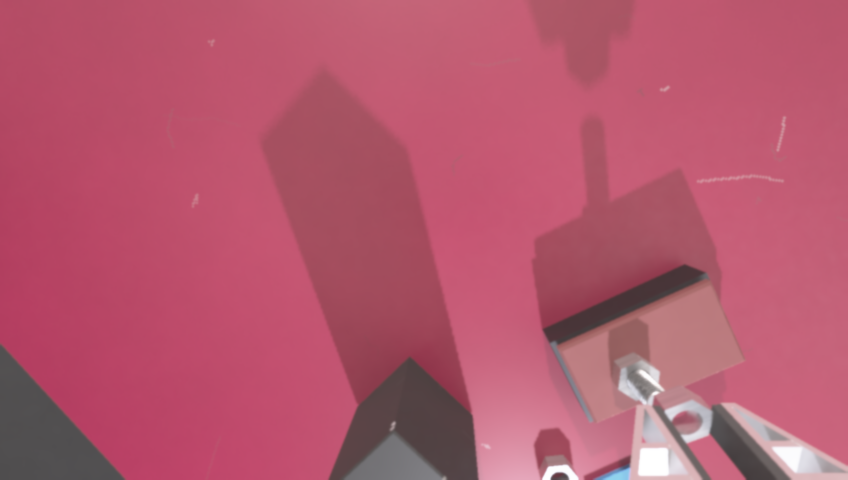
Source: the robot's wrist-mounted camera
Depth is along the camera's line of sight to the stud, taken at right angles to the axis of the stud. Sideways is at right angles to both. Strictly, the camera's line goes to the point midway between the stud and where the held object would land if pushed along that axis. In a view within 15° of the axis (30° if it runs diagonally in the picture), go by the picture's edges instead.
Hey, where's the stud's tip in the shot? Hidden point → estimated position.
(659, 403)
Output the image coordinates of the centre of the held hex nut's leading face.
(674, 406)
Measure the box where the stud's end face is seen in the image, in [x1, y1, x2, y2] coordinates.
[646, 392, 672, 415]
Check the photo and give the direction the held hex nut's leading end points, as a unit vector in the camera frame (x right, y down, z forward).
[0.06, -0.30, 0.95]
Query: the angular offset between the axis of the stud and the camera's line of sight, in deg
37°
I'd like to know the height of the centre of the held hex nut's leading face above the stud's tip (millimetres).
7.9 mm
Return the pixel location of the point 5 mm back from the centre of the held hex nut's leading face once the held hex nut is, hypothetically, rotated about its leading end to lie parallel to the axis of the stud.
(683, 415)
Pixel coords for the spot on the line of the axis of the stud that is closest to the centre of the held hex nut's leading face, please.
(673, 418)
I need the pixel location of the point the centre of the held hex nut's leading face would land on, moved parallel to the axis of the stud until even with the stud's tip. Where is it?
(660, 392)
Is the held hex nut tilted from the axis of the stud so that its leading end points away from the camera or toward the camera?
toward
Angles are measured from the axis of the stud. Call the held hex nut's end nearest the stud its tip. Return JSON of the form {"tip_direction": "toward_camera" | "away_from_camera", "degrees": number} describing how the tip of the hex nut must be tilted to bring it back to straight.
{"tip_direction": "away_from_camera", "degrees": 6}
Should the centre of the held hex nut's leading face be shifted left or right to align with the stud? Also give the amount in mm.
left, 2.7 mm
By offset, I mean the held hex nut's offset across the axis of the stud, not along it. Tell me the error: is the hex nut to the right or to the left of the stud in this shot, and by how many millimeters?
To the right, 2.7 millimeters
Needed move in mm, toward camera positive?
-2.8 mm
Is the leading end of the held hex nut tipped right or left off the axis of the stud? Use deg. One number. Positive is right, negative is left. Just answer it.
6
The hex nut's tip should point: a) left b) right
a
